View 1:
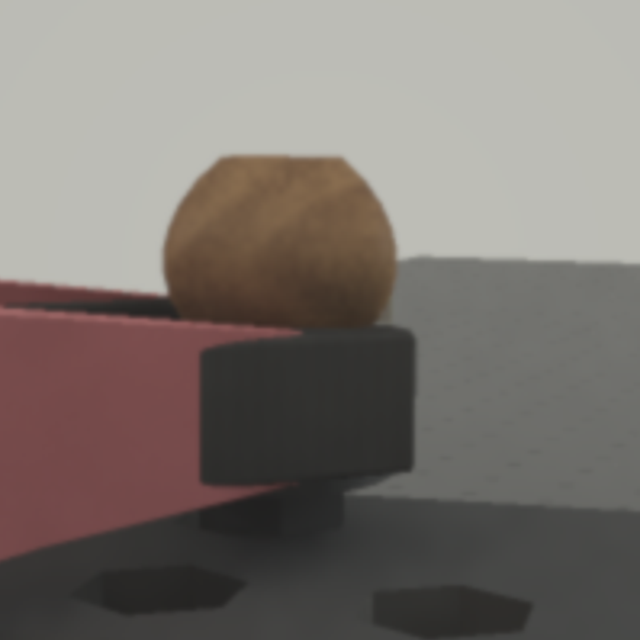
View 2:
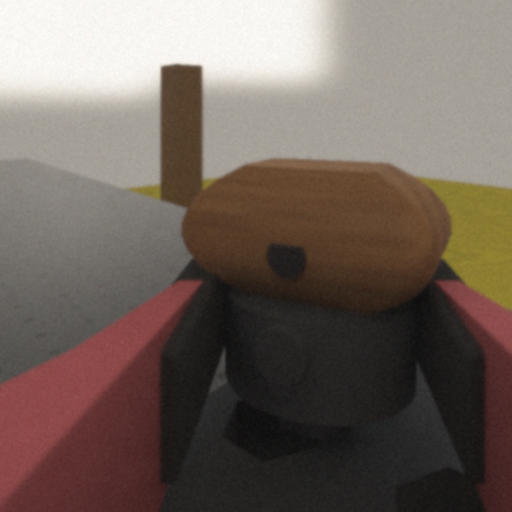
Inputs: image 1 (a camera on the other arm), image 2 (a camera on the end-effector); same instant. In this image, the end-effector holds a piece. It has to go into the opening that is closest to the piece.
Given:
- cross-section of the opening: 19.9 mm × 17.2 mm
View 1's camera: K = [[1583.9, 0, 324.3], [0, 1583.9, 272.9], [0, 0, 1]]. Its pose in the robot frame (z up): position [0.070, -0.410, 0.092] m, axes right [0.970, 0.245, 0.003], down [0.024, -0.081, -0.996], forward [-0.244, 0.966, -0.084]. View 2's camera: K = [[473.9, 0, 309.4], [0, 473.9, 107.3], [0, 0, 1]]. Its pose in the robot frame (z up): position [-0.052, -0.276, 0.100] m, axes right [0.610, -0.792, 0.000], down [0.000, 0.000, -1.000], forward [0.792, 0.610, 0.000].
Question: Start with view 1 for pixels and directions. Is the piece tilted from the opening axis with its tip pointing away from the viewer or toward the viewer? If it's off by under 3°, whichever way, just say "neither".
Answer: neither
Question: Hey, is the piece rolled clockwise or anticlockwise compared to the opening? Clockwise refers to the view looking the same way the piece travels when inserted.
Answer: Anticlockwise
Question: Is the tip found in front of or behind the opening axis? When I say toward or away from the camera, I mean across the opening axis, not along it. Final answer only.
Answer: In front
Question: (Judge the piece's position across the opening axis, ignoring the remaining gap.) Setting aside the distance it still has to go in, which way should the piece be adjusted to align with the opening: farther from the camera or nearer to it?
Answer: Farther
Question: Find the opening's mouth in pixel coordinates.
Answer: (250, 516)
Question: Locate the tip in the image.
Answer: (283, 519)
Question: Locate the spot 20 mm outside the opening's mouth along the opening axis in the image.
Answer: (250, 362)
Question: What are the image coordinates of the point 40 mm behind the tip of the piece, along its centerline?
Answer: (283, 197)
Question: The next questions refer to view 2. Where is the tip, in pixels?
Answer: (317, 409)
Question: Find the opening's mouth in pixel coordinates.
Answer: (276, 421)
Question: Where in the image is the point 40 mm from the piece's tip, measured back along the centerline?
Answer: (317, 191)
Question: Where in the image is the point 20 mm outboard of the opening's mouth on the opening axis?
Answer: (276, 310)
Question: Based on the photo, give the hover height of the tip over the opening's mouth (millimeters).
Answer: 1.2 mm
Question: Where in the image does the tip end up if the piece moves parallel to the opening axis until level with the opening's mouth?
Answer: (317, 416)
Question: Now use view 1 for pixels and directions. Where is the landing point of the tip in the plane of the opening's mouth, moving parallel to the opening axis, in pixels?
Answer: (283, 529)
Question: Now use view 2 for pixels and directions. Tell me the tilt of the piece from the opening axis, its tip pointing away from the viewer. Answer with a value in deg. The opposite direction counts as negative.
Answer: 0
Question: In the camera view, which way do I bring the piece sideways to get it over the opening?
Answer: To the left
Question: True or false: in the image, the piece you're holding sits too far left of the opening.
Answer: False
